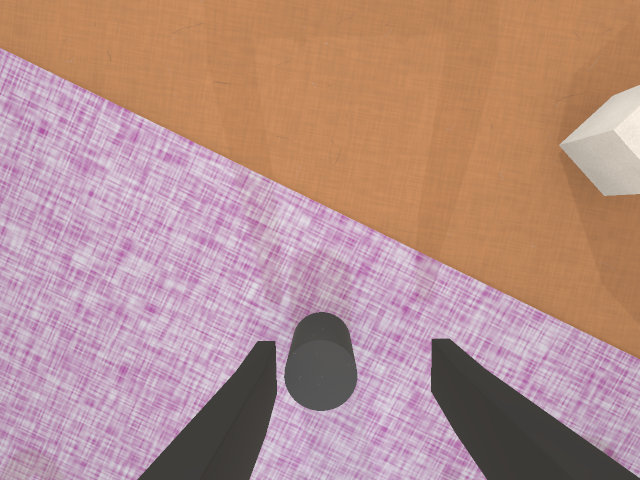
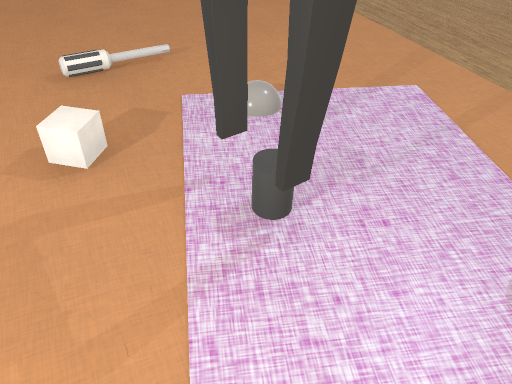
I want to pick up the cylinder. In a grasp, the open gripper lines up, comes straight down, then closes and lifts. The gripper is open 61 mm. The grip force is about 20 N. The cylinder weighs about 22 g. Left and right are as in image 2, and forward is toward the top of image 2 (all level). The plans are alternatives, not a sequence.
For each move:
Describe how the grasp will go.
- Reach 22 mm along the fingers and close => It's held firmly, and lifts cleanly.
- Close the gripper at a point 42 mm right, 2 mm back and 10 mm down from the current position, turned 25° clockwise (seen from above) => The fingers miss it, and close on air.
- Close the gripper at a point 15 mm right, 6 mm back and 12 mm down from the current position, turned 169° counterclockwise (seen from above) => It's held firmly, and lifts cleanly.
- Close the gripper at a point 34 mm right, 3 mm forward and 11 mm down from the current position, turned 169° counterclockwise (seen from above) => The fingers miss it, and close on air.
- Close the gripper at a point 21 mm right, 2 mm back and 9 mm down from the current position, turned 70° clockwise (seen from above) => It's held firmly, and lifts cleanly.
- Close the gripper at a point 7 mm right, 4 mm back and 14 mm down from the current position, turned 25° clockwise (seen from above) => It's held firmly, and lifts cleanly.
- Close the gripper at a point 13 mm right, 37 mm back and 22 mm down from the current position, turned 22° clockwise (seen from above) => A finger hits the cylinder on the way in.
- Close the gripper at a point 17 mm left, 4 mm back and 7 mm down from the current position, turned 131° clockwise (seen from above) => A finger hits the cylinder on the way in.
